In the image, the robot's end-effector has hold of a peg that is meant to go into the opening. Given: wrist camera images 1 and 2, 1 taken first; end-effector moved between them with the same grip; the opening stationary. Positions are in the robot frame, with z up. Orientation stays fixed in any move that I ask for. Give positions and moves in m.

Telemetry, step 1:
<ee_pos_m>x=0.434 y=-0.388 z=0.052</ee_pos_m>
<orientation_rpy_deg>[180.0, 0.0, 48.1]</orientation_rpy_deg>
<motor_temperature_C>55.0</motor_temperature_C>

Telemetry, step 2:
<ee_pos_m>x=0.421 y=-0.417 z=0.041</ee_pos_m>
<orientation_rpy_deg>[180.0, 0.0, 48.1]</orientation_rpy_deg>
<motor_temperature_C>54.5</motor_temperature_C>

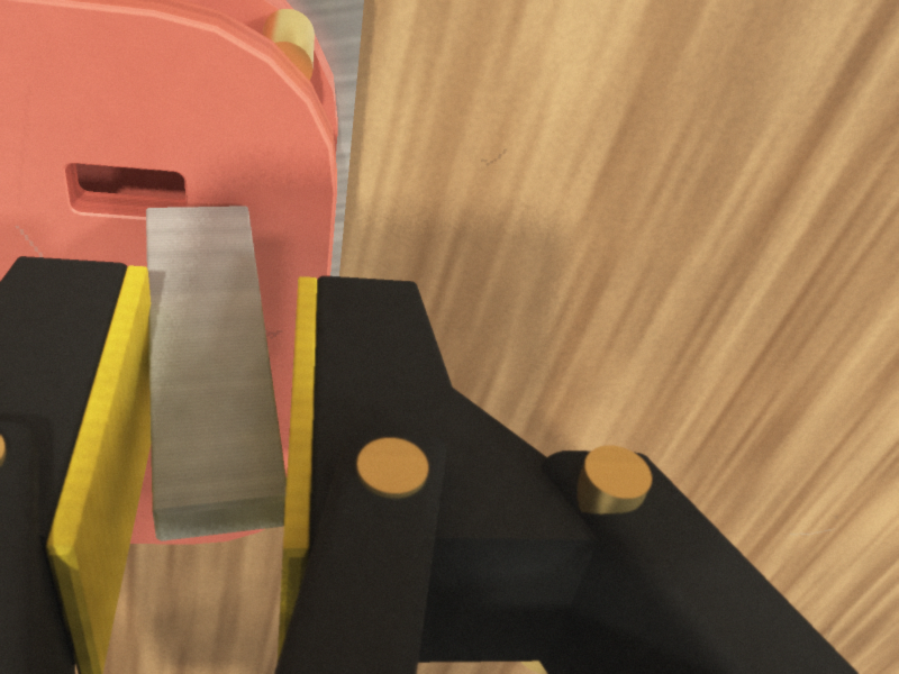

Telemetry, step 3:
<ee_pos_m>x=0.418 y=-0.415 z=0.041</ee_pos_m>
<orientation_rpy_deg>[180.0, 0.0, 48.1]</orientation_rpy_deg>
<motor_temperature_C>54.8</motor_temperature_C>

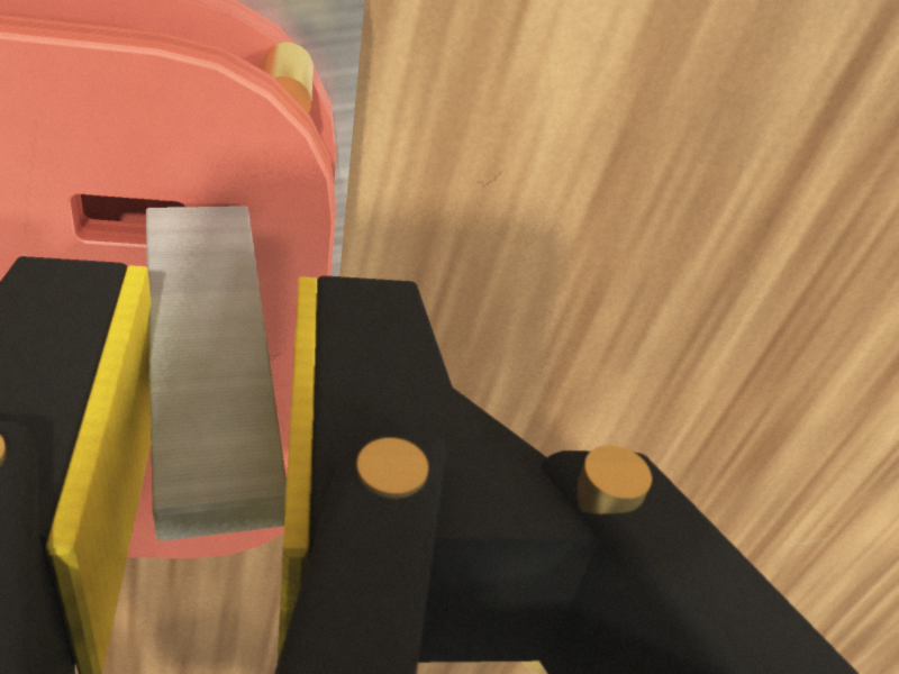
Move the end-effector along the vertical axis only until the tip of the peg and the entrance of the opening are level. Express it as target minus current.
x=0.000 y=0.000 z=-0.001
